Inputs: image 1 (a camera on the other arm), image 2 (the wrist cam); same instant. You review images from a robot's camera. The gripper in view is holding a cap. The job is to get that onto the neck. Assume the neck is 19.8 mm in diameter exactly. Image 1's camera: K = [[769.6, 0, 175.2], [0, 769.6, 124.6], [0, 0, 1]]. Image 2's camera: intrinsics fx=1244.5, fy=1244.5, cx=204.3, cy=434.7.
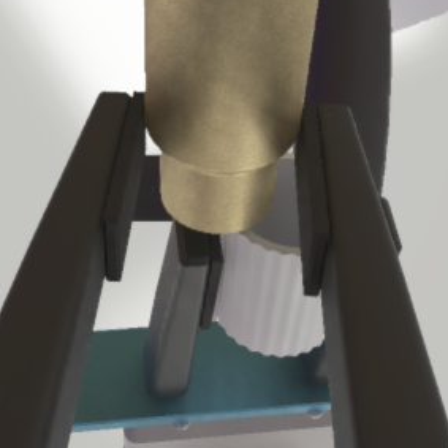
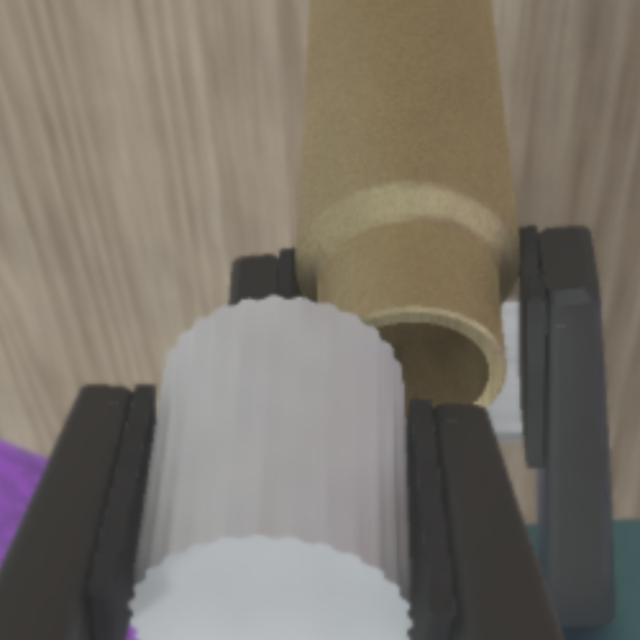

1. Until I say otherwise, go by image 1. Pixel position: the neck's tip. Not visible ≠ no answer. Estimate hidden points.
(217, 194)

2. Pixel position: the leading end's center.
(292, 200)

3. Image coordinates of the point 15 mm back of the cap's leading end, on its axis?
(282, 254)

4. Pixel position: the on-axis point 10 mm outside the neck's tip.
(214, 234)

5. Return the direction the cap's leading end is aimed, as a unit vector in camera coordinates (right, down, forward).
[0.02, -0.75, -0.66]

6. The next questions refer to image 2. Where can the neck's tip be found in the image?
(409, 376)

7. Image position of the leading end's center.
(282, 387)

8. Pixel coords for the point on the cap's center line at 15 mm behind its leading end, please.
(276, 496)

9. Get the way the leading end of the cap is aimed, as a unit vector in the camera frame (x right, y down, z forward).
[0.08, -0.73, 0.67]

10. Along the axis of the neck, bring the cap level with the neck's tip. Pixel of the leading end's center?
(282, 381)

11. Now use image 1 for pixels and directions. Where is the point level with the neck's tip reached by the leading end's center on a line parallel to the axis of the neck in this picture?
(292, 196)

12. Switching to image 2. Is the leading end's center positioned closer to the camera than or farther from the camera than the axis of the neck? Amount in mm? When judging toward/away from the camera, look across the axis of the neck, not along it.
1 mm farther

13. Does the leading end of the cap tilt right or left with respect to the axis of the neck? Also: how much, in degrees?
0.3° left

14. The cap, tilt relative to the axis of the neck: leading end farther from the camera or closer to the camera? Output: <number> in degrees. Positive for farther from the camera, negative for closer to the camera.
3.2

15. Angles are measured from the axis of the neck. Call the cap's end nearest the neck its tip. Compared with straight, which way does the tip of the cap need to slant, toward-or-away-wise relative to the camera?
Toward the camera

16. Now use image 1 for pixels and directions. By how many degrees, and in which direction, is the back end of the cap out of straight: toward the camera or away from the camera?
3.1°, away from the camera
